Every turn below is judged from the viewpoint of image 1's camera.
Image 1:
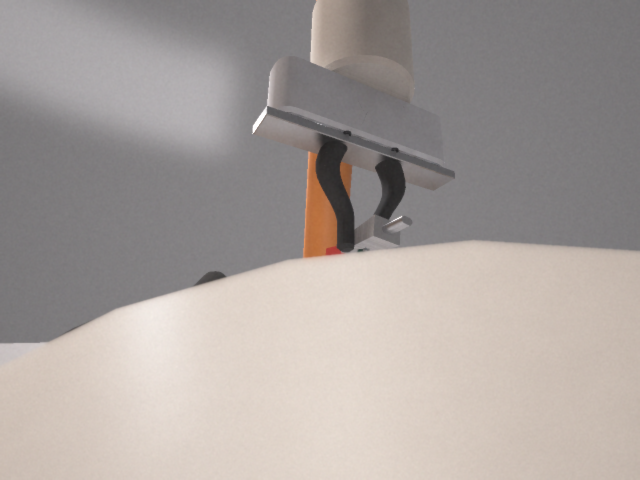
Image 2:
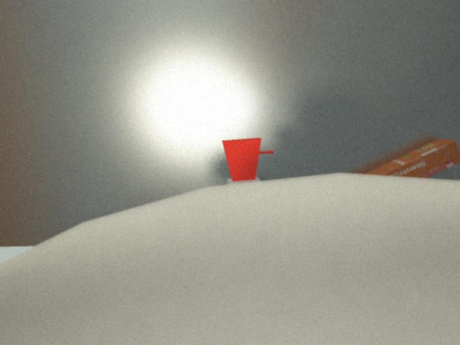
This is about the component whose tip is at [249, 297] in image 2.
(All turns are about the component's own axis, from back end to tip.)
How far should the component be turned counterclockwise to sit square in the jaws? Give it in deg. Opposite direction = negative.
6
